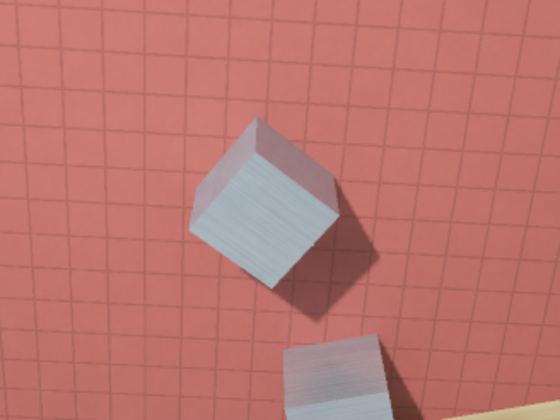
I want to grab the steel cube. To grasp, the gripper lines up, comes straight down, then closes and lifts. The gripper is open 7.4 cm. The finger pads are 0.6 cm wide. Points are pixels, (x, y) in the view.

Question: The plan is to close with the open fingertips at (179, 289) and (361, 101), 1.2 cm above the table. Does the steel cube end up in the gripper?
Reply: Yes
